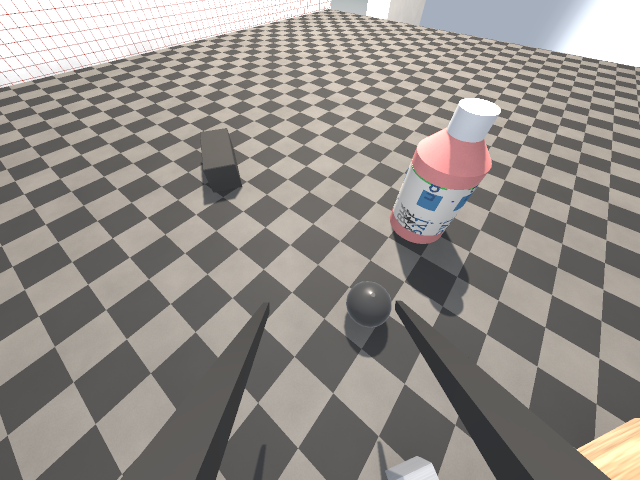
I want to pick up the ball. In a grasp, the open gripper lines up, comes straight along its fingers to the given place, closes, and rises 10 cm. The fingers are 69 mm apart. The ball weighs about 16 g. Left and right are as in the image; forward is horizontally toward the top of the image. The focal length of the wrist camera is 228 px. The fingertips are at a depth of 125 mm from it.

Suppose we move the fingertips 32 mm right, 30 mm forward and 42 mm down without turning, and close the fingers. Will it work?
No.

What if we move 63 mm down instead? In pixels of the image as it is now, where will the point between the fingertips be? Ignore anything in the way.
(327, 334)

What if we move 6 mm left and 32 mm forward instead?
(321, 255)

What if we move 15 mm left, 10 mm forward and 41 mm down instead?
(308, 312)

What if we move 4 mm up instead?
(333, 302)

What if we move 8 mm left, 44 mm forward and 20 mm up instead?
(318, 220)

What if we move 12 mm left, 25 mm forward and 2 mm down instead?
(311, 267)

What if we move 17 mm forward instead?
(331, 277)

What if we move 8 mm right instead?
(347, 305)
